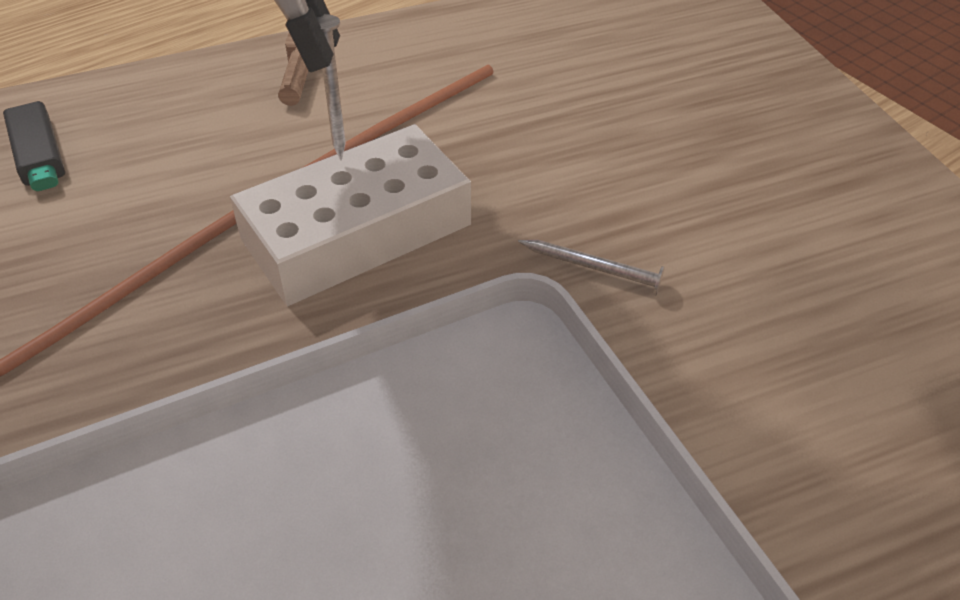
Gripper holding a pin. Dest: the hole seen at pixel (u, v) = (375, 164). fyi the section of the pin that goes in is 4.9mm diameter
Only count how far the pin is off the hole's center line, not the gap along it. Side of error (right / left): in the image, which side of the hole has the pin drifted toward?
Left

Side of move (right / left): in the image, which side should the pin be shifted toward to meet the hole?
Right

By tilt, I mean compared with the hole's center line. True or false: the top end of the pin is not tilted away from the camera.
False

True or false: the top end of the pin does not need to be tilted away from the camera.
True

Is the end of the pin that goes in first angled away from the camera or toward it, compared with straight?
toward
